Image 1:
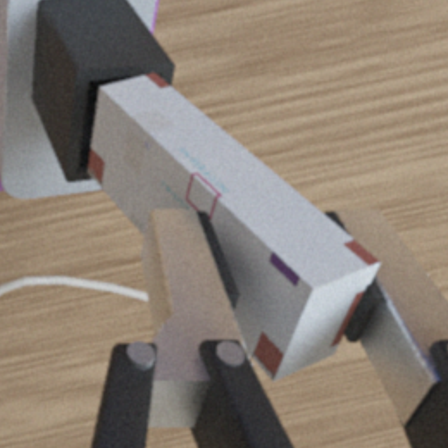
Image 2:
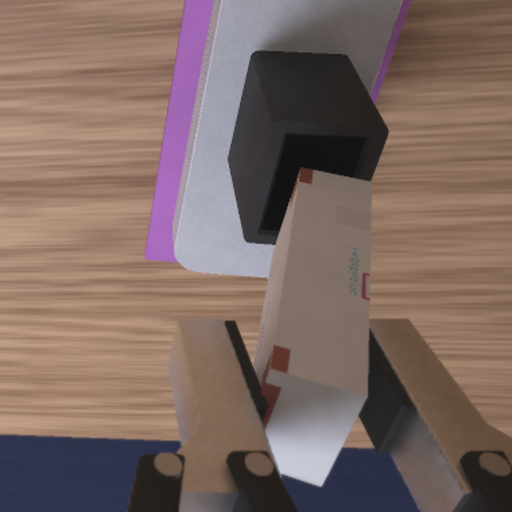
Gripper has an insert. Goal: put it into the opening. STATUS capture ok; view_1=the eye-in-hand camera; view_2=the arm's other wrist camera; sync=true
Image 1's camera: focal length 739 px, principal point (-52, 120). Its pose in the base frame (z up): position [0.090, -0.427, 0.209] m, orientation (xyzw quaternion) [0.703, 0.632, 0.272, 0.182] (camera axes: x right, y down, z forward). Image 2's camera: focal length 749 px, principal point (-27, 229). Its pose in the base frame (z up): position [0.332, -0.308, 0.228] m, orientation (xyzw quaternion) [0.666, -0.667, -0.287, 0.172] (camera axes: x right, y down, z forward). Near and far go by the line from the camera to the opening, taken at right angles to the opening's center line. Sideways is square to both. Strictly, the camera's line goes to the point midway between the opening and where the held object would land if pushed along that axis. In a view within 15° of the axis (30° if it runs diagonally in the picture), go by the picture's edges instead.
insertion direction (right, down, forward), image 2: [0.15, -0.61, 0.78]
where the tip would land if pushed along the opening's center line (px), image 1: (112, 110)
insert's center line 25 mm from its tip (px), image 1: (179, 182)
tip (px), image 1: (120, 124)
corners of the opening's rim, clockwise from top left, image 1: (90, 83), (158, 76), (142, 163), (80, 170)
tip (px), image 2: (319, 219)
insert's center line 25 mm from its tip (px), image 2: (312, 280)
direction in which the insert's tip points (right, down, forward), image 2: [0.39, -0.58, 0.71]
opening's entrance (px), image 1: (117, 125)
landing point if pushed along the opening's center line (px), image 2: (314, 205)
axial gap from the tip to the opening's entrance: 0.60 cm
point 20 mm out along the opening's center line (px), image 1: (144, 173)

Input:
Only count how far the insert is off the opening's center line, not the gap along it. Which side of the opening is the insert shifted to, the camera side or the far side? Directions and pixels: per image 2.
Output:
The far side, 5.6 mm.

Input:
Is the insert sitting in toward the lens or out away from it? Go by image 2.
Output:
out

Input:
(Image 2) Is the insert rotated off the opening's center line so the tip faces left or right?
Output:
right

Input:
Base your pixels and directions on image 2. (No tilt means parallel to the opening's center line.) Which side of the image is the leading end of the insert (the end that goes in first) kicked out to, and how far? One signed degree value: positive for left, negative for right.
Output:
-13°
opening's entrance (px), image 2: (311, 188)
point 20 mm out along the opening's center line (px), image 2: (328, 236)

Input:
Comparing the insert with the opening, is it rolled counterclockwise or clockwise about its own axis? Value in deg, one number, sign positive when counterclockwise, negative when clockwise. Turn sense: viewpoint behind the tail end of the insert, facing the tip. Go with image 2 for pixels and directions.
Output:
-1

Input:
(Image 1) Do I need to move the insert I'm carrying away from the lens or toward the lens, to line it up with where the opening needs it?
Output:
I need to move it away from the lens.
